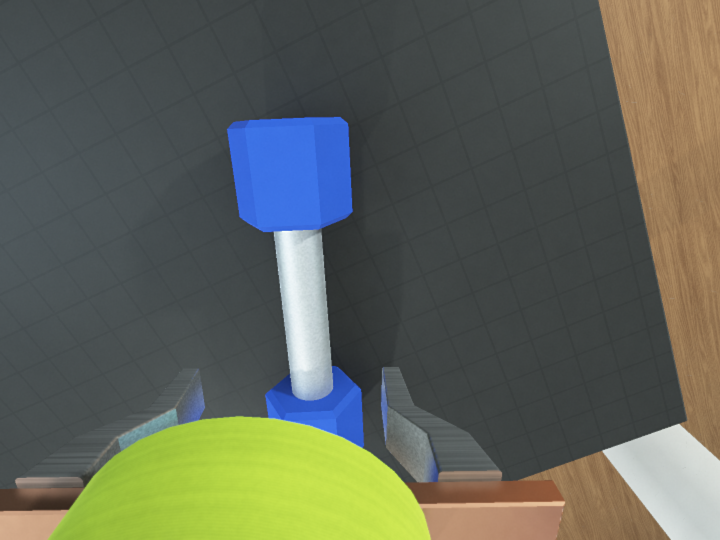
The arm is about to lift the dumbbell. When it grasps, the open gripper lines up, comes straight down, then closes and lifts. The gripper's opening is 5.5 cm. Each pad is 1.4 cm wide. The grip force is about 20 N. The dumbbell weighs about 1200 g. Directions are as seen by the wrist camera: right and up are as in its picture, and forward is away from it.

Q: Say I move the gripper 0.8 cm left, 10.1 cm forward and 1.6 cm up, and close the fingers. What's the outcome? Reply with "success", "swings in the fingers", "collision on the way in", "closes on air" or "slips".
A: success

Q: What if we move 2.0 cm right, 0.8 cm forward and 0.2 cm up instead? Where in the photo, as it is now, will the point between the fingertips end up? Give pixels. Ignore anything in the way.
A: (356, 373)

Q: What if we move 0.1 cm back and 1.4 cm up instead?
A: (292, 341)

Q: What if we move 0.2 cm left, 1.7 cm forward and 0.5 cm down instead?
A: (294, 387)

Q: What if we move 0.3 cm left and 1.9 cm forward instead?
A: (291, 372)

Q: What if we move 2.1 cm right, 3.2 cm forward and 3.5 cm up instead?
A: (359, 274)

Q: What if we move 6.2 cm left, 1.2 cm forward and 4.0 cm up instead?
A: (114, 260)

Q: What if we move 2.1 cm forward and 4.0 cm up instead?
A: (302, 258)

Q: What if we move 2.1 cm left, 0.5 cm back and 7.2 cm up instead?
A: (217, 147)
